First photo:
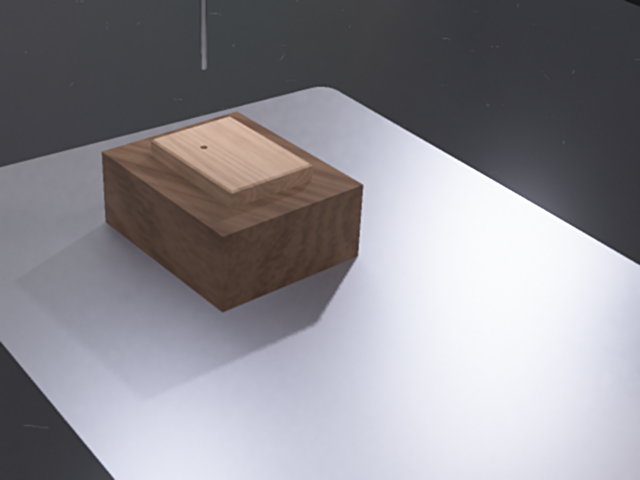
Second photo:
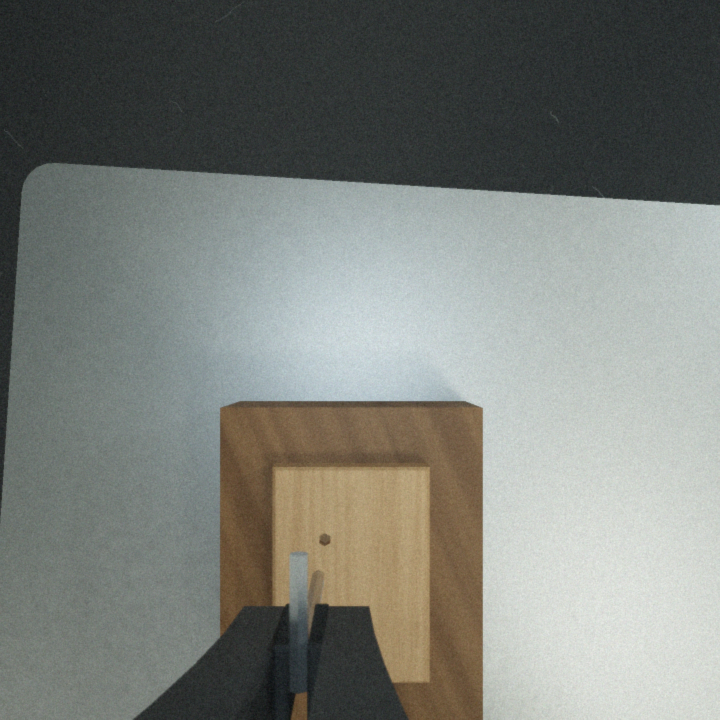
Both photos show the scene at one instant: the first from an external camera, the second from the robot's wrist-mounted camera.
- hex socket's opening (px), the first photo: (203, 147)
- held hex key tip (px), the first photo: (203, 68)
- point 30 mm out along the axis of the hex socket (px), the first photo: (203, 83)
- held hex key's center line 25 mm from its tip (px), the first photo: (203, 11)
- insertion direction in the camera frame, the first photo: [-0.05, 0.86, 0.51]
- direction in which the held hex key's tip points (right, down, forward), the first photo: [-0.05, 0.86, 0.51]
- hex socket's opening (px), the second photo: (324, 539)
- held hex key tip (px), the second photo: (318, 576)
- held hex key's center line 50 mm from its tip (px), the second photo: (301, 667)
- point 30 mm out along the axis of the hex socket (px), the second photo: (318, 570)
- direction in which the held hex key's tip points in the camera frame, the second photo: [0.00, 0.00, 1.00]
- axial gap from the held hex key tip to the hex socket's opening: 0.0364 m
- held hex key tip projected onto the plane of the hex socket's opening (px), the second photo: (325, 537)
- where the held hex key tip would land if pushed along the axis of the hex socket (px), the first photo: (203, 146)
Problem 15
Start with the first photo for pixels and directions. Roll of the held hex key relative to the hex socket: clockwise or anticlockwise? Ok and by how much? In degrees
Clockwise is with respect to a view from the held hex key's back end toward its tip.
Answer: 0°
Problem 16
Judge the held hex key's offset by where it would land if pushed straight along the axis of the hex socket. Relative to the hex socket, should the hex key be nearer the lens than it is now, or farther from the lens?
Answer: Nearer
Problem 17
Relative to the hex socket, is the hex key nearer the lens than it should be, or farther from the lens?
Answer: Farther
